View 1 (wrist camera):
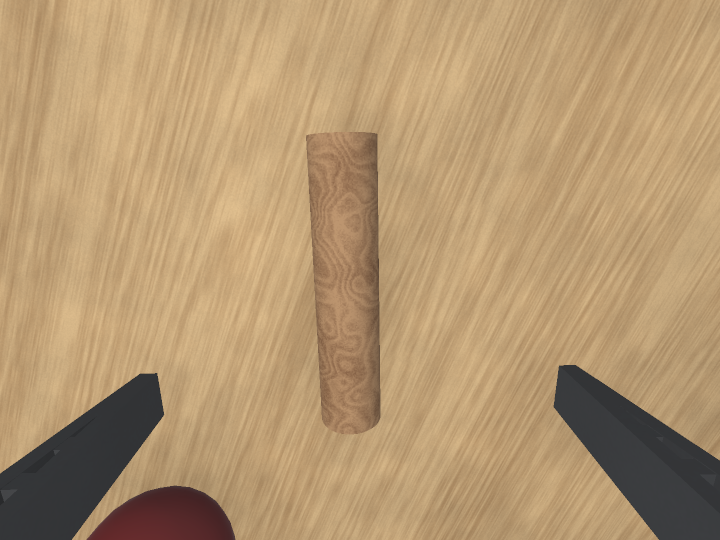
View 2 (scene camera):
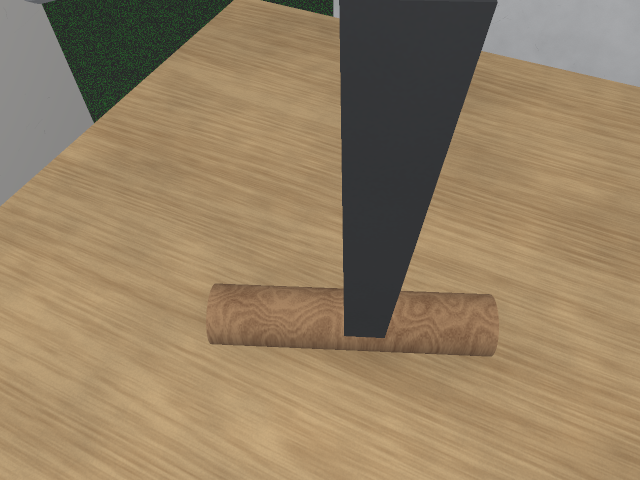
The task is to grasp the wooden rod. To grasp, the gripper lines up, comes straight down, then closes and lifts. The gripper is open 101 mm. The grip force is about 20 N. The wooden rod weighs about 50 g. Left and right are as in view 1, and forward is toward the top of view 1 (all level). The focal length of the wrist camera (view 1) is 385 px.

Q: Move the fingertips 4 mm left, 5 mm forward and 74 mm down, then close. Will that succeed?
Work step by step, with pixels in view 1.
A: Open fingertips: (232, 288) and (463, 284)
Their height above the table: 18 mm
Way in: clear.
The fingers overlap it by 11 mm from their tips.
Width at the pads: 27 mm
Once gripped, the pads press on it about 15° from head-on.
Weight: about 50 g
Center of mass: (346, 288), 2 mm horizontally from the middle of where it's gripped
The pads can hold that.
Answer: Yes.

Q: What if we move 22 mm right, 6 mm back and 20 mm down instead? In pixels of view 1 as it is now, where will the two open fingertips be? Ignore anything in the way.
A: (267, 373) and (593, 367)

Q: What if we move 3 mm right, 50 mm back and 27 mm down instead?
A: (226, 475) and (508, 469)
